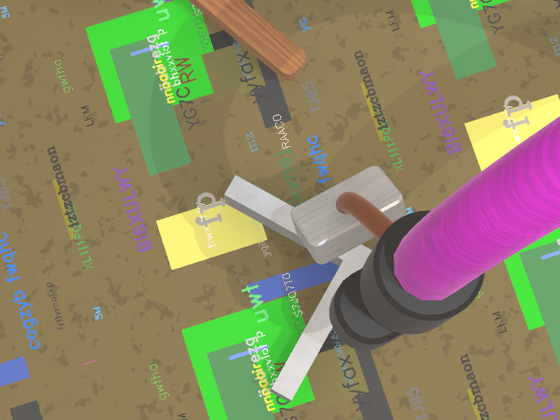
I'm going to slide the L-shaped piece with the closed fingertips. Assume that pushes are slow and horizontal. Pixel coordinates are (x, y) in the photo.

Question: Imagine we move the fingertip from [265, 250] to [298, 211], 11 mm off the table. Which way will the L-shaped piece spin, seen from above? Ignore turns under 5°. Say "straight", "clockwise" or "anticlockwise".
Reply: clockwise
